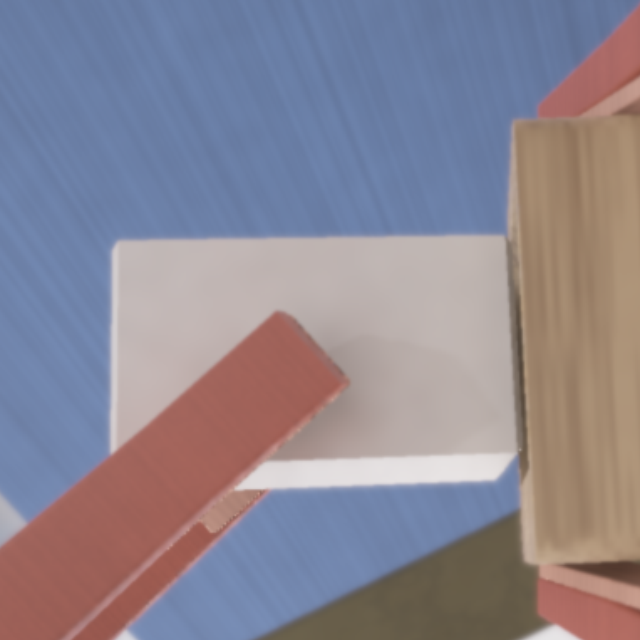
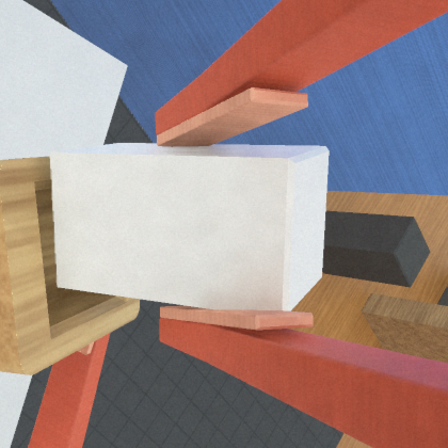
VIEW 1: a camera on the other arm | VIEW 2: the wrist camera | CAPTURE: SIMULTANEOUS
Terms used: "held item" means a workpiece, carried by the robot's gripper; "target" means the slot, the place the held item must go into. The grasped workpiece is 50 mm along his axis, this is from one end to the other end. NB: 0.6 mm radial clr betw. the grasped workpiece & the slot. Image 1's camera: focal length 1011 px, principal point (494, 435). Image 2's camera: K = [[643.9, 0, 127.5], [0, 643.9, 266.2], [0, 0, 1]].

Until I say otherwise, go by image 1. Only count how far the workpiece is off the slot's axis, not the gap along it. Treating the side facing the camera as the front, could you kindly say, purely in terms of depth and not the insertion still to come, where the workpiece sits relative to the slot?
Behind it

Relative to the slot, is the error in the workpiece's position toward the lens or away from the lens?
Away from the lens

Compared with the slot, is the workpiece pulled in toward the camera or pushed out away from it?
Pushed out

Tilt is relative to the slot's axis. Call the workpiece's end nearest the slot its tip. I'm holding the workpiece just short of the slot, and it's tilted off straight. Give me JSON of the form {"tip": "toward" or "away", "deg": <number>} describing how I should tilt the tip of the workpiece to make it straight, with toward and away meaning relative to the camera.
{"tip": "toward", "deg": 5}

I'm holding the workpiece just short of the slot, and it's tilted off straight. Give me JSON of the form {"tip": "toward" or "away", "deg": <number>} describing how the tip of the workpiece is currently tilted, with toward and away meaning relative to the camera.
{"tip": "away", "deg": 5}

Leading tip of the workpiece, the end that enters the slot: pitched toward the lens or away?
Away

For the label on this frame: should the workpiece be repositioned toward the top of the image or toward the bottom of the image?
Top

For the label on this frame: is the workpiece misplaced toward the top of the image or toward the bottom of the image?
Bottom

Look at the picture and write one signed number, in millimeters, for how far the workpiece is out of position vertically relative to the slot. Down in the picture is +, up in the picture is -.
+2.0 mm
